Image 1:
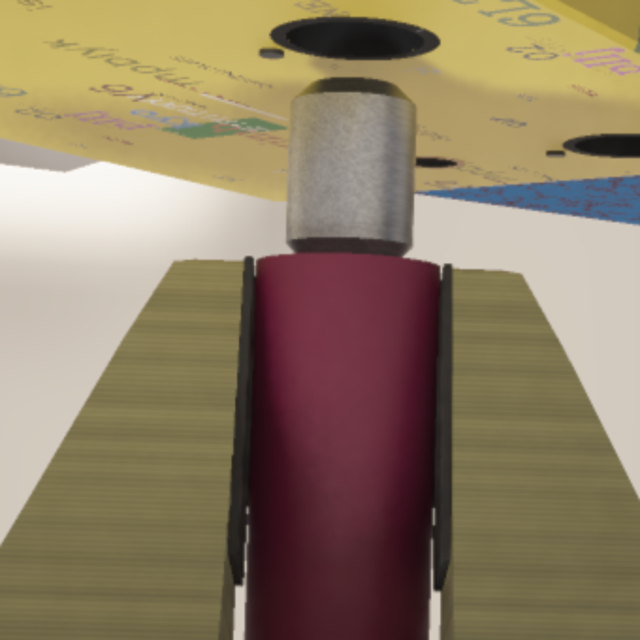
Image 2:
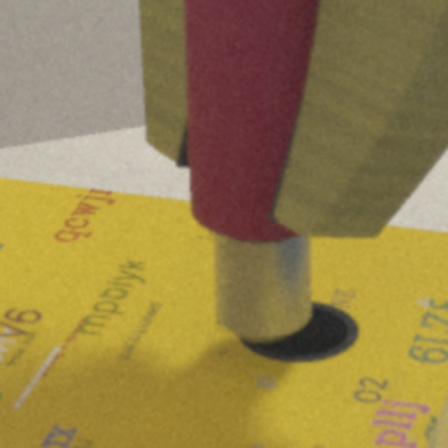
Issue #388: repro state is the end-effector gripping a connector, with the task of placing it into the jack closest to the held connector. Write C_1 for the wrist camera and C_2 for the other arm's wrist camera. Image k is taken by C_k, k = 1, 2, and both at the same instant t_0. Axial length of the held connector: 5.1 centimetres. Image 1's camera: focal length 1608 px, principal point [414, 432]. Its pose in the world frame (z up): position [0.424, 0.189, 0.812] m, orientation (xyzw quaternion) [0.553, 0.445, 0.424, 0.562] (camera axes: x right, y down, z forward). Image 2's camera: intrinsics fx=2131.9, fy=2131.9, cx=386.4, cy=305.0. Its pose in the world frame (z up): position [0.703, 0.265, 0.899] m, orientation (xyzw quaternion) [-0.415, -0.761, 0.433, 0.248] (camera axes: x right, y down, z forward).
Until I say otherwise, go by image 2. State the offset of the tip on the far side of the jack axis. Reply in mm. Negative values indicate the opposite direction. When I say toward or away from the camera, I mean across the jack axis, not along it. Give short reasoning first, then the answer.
Image 2: tip at [263, 325], jack at [298, 331]
Image 1: tip at [354, 87], jack at [355, 39]
Let g be the gap along the axis, d the offset away from image 2's camera, and s the offset to the right in image 2
s ≈ -3.7 mm
In image 2 it looks 0.6 mm out along the axis: 0.86 g + 0.51 d = 0.6
In image 1 it looks 0.0 mm across the axis (right is positive): -0.78 d + 0.62 s = 0.0
Solving: g = 2.4 mm, d = -2.9 mm
Final answer: -2.9
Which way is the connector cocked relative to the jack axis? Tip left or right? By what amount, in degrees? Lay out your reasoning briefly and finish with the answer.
Tip at [263, 325]
30 mm back along its center line: [260, 62]
If it were straight, that would be at [260, 62]
The difference has a component of 0.0 px left
At about 10.2 px/mm, that's 0.0 / 10.2 = 0.0 mm
Its tail end leans asin(0.0 / 30) = 0° that way
Final answer: 0 degrees
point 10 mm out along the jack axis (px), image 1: [351, 170]
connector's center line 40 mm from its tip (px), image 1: [338, 594]
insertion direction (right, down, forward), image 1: [0.03, -1.00, 0.01]
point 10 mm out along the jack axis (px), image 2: [298, 249]
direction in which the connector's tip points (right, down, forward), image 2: [-0.02, 0.86, 0.50]
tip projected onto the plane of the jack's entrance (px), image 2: [263, 346]
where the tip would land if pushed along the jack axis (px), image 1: [355, 54]
